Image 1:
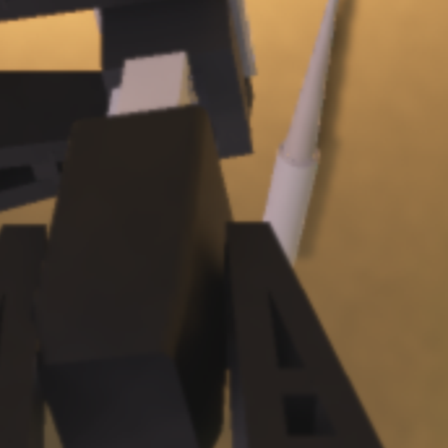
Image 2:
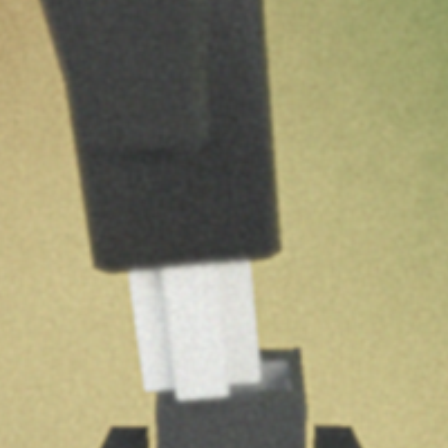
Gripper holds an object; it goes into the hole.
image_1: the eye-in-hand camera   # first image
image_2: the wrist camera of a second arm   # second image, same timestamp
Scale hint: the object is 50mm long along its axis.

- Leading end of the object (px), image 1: [166, 99]
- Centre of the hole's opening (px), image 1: [179, 113]
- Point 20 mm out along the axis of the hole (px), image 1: [187, 232]
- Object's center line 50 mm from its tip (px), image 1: [122, 419]
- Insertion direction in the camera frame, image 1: [-0.03, -0.65, 0.76]
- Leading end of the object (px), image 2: [202, 371]
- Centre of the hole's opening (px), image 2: [231, 375]
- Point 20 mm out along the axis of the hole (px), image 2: [230, 189]
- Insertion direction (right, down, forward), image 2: [-0.01, 0.90, 0.44]
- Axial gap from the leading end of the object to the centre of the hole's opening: 1 mm
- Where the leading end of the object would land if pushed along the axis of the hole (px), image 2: [202, 379]
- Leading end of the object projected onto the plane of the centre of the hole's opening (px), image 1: [166, 94]

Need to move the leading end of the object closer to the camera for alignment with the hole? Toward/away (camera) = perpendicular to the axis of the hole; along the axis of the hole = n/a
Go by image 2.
No

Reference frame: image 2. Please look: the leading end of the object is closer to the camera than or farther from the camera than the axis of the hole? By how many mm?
Closer, 1 mm

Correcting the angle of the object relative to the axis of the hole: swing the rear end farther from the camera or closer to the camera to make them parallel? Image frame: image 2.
Farther

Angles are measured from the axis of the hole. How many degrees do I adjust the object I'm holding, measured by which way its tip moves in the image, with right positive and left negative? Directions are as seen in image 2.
-5°

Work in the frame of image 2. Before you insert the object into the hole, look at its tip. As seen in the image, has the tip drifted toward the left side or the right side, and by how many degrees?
The right side, 5 degrees

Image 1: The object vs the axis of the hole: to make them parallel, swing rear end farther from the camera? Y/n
Yes

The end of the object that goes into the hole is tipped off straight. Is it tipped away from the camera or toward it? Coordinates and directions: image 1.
away

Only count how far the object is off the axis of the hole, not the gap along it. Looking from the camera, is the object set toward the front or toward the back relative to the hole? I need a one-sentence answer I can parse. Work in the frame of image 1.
It is set toward the front.

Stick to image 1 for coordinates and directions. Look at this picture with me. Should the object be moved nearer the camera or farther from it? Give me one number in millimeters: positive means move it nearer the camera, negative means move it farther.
-3 mm
